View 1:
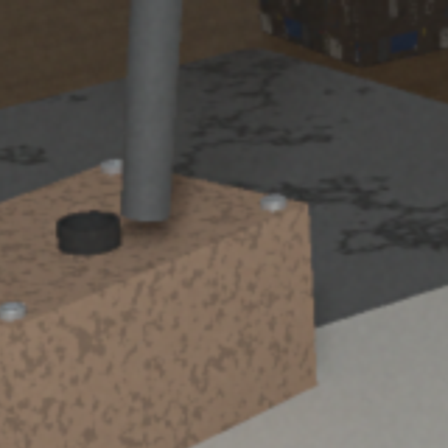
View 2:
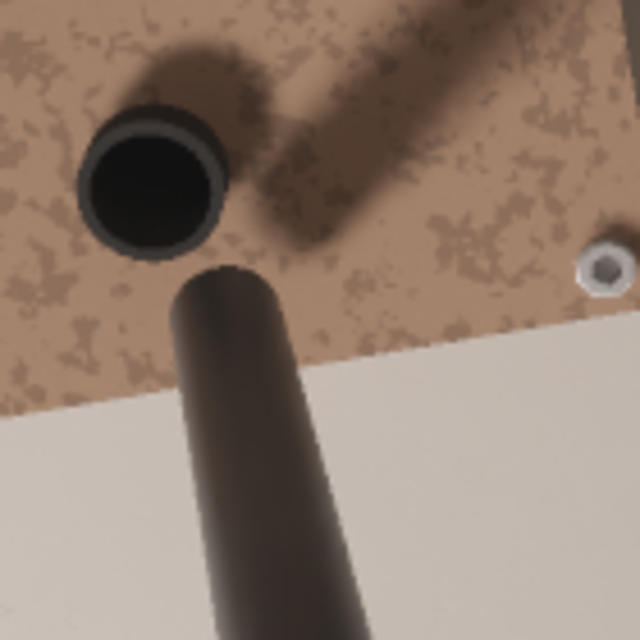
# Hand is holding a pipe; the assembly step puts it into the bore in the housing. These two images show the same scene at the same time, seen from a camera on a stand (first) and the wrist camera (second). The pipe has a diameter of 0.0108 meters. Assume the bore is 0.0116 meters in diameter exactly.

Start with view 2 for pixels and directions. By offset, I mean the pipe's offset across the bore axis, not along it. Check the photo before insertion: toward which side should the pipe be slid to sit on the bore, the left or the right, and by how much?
The left, 10 mm
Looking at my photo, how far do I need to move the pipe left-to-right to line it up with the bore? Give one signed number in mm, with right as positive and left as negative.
-10 mm
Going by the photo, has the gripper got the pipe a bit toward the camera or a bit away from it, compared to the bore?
A bit away from the camera, 10 mm.
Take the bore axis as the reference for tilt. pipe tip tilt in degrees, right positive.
-8.8
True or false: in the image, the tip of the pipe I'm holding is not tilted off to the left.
False
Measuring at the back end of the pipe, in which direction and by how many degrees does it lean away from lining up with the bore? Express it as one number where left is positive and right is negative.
-8.8°
